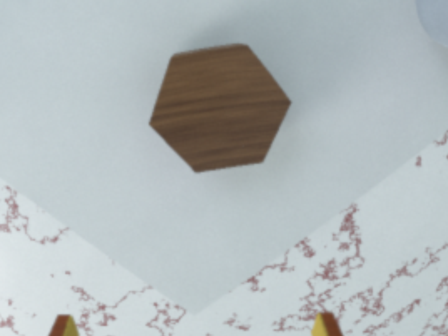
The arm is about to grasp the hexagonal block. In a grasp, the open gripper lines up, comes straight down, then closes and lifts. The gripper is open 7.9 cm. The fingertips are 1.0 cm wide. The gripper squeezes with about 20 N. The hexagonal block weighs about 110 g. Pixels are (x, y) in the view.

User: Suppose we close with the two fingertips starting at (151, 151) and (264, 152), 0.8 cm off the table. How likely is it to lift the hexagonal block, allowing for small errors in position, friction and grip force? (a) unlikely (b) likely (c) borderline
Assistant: c
